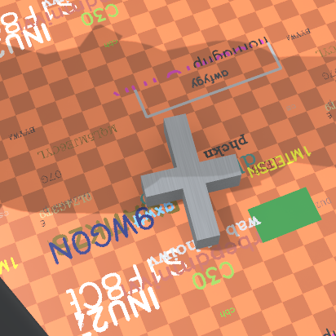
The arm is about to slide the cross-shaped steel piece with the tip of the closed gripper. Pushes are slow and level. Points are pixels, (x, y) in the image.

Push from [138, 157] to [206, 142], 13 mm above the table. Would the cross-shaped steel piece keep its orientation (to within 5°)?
No.
